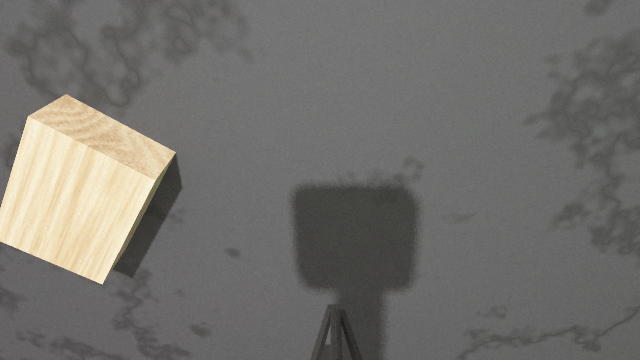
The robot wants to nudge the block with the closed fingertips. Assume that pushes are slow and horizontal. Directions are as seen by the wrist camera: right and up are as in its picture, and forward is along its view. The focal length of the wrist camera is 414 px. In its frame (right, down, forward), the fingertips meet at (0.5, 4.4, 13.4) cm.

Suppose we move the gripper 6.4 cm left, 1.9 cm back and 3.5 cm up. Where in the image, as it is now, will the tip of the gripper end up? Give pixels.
(108, 209)

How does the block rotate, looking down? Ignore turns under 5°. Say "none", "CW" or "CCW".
none

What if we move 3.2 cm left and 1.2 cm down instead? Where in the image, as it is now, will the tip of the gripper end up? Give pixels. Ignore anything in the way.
(235, 351)
